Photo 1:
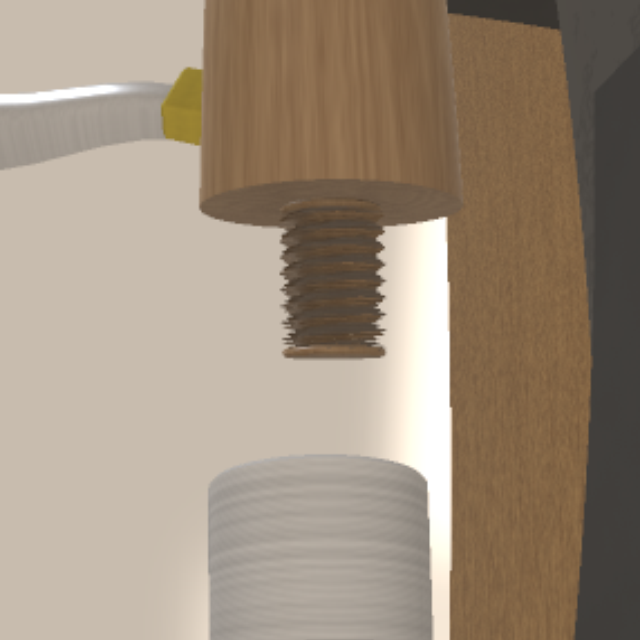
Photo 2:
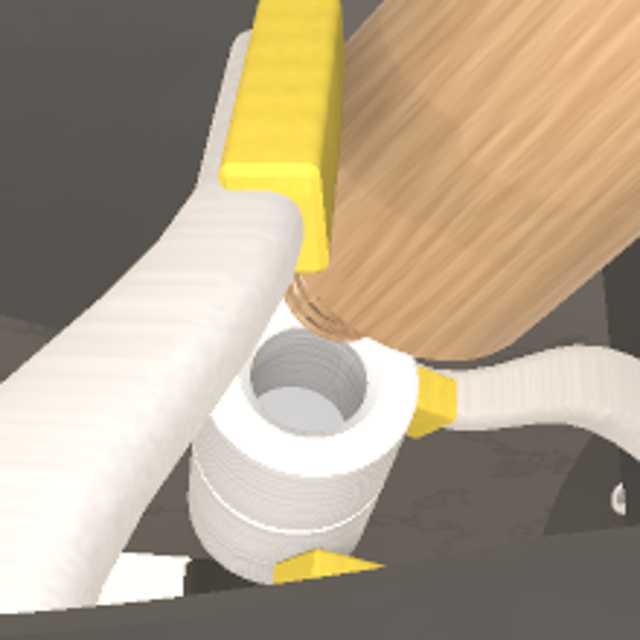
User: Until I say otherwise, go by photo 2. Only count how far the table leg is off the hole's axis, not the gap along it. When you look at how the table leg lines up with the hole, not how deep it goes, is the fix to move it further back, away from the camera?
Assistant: No

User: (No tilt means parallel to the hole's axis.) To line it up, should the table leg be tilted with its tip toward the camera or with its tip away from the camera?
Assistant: Tilt it 3° with its tip away from the camera.

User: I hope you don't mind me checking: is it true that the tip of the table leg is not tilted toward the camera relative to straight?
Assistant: No

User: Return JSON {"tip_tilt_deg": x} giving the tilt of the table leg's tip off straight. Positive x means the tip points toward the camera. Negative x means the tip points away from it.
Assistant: {"tip_tilt_deg": 3}

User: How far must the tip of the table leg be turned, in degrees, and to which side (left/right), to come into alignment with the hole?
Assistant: 19 degrees, right
